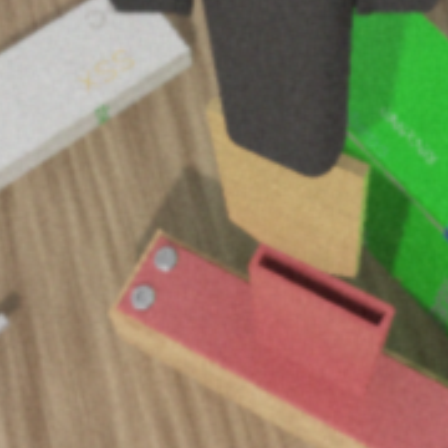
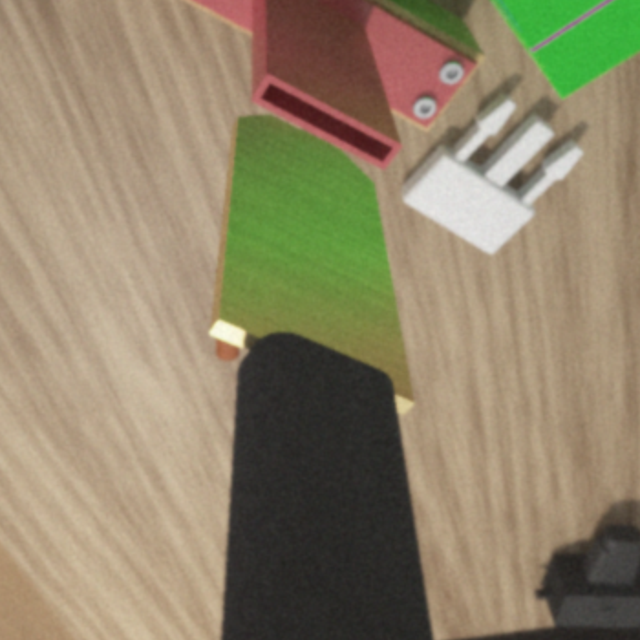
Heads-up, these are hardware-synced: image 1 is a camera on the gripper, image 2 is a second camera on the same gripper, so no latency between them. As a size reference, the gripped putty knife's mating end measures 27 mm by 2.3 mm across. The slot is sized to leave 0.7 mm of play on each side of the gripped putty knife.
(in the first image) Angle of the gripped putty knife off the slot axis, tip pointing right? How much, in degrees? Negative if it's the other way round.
1

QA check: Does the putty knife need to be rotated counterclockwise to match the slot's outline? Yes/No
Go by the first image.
No

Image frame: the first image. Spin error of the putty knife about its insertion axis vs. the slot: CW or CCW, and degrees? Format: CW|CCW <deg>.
CCW 2

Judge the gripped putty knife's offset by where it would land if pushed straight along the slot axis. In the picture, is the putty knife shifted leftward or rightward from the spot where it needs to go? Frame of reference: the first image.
It's shifted leftward.

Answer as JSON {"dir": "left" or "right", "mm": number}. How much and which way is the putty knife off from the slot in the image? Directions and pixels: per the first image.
{"dir": "left", "mm": 6}

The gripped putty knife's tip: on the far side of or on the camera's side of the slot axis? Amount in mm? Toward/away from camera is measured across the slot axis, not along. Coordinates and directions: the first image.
3 mm to the far side
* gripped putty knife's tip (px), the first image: (294, 254)
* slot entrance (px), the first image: (321, 287)
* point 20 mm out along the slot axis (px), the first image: (323, 258)
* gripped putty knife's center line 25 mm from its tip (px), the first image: (291, 212)
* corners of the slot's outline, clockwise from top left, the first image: (265, 249), (386, 311), (378, 327), (256, 264)
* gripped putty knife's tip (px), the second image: (303, 133)
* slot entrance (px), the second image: (327, 123)
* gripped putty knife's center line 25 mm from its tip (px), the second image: (307, 209)
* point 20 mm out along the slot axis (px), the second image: (336, 176)
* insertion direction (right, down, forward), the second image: [0.02, -0.56, 0.83]
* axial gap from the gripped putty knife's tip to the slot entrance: 11 mm
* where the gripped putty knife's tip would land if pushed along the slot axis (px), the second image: (300, 106)
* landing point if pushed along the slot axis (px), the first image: (294, 271)

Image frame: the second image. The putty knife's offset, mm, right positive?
-5 mm

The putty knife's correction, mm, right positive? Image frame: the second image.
5 mm
